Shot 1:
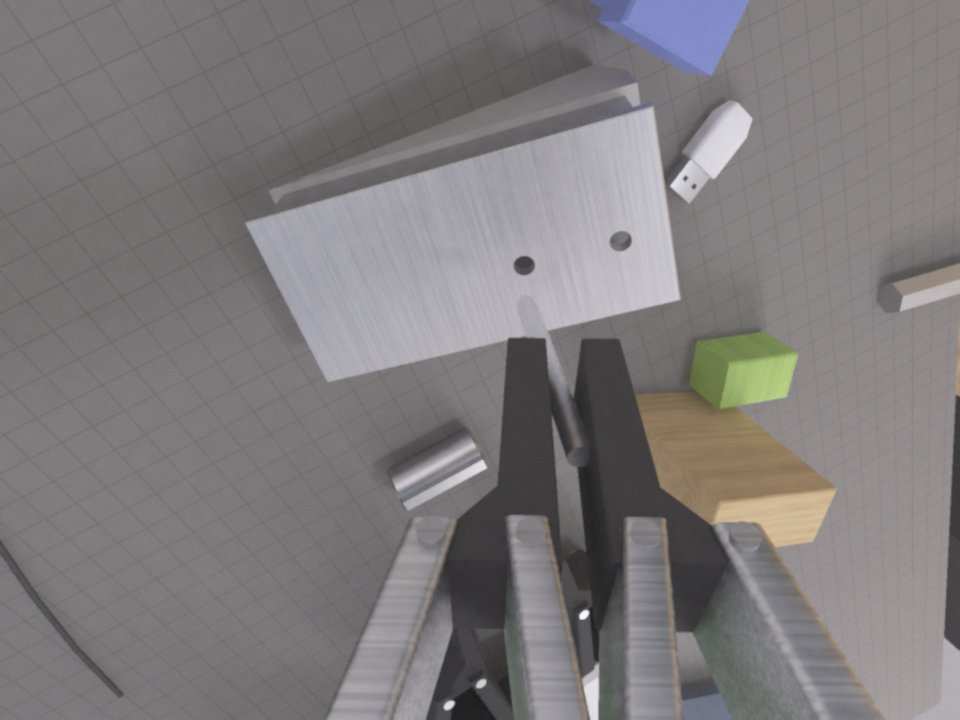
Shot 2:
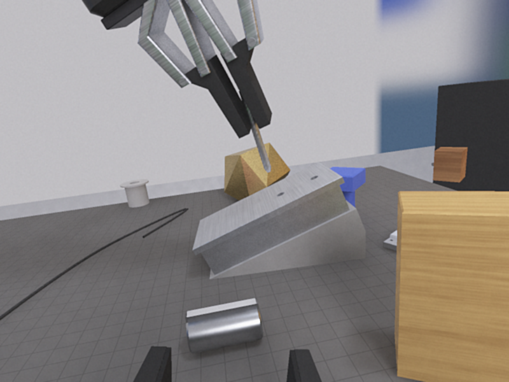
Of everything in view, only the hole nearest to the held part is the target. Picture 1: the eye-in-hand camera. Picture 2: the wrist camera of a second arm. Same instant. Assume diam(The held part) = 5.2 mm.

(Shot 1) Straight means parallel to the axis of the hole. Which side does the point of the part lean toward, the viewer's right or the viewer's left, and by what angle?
The viewer's left, 8°

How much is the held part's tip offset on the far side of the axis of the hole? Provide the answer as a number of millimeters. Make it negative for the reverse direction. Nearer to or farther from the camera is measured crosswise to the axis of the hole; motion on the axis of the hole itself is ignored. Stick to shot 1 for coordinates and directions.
0.1

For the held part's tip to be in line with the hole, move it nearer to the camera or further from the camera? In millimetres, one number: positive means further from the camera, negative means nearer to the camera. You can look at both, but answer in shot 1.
-0.1
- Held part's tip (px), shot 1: (524, 299)
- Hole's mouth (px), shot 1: (524, 265)
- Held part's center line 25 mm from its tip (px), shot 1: (544, 353)
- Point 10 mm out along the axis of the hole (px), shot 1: (525, 281)
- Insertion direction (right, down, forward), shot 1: [0.02, -0.56, 0.83]
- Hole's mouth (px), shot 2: (280, 194)
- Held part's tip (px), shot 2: (268, 171)
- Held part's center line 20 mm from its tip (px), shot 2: (260, 145)
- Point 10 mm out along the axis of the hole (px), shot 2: (275, 182)
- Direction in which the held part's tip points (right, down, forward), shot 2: [0.31, 0.89, 0.35]
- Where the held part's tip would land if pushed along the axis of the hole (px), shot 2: (279, 194)
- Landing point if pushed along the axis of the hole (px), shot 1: (522, 266)

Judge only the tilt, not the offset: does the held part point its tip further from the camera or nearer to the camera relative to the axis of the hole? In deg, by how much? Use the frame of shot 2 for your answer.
Further, 4°

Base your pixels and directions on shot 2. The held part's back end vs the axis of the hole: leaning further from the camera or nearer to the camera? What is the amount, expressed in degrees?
Nearer, 4°
